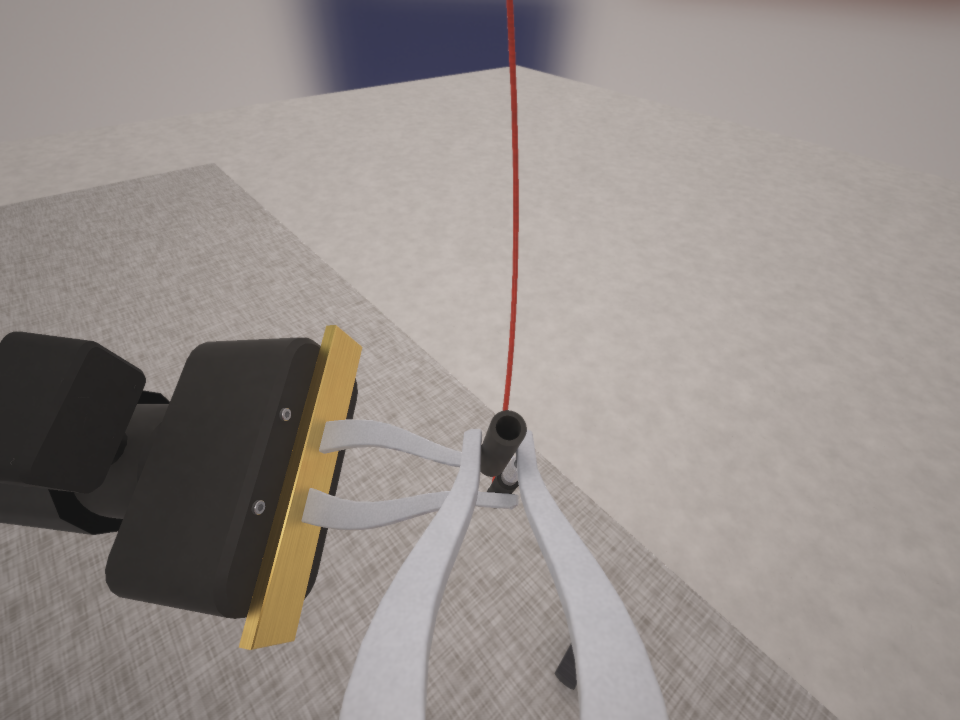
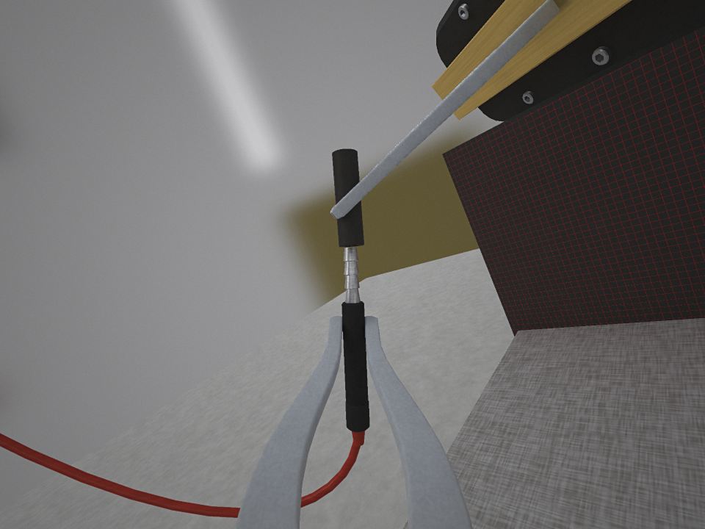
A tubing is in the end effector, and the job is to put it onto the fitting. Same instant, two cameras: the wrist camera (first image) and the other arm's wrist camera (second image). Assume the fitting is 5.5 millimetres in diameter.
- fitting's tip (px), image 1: (518, 464)
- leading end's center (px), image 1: (491, 462)
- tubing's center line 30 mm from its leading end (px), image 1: (507, 429)
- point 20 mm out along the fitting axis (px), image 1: (530, 446)
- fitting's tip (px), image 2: (350, 247)
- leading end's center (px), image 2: (351, 246)
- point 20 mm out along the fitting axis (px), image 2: (348, 191)
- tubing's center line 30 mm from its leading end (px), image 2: (345, 157)
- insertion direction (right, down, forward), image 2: [0.04, 1.00, 0.02]
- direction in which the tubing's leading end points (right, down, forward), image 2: [0.07, 1.00, 0.00]
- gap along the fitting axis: 0.3 mm
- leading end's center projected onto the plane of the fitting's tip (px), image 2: (351, 247)
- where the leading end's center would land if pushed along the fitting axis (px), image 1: (491, 462)
